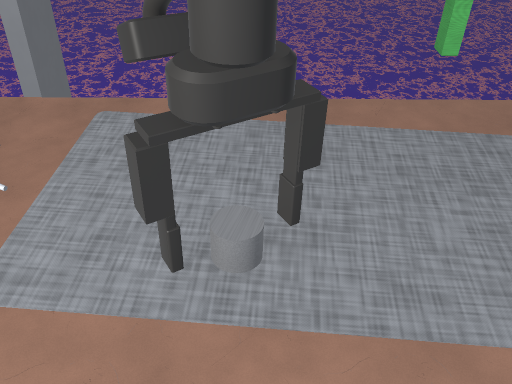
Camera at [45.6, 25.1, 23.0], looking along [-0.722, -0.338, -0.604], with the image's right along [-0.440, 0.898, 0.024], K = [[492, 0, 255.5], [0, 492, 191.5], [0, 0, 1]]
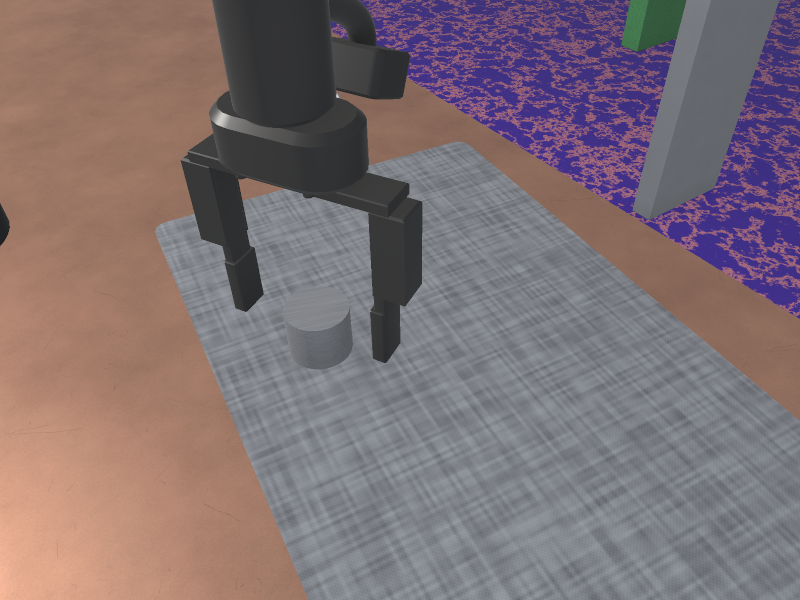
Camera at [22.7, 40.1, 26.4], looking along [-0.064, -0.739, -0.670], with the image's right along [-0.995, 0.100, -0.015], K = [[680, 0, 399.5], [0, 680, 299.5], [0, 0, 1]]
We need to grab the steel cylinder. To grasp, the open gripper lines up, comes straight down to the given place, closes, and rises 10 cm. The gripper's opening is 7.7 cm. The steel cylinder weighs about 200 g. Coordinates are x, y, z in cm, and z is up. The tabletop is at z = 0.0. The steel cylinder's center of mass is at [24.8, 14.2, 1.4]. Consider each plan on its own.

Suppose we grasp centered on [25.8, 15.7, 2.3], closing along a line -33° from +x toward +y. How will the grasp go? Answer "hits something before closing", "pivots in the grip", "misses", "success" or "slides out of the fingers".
slides out of the fingers

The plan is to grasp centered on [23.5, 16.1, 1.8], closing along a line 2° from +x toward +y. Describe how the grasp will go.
A finger catches its edge, and pushes it aside.

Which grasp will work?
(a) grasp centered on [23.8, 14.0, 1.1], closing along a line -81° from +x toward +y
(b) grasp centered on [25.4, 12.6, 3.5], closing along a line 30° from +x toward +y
(a)

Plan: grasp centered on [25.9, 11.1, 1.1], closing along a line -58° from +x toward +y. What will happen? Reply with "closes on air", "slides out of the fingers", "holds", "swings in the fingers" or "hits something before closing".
hits something before closing

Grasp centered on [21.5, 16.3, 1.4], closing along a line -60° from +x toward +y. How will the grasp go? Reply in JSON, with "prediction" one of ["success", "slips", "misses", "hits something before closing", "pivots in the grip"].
{"prediction": "hits something before closing"}

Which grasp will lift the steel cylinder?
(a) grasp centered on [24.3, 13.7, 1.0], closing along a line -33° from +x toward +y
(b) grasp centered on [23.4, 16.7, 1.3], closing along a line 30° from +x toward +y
(a)
